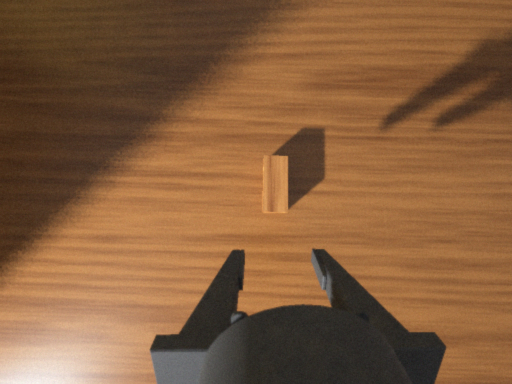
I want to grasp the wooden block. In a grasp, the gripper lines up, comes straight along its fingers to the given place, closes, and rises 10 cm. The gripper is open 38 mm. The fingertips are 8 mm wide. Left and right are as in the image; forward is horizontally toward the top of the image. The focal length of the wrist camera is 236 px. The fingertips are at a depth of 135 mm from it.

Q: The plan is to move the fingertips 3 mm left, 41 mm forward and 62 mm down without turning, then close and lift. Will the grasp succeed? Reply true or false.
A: true
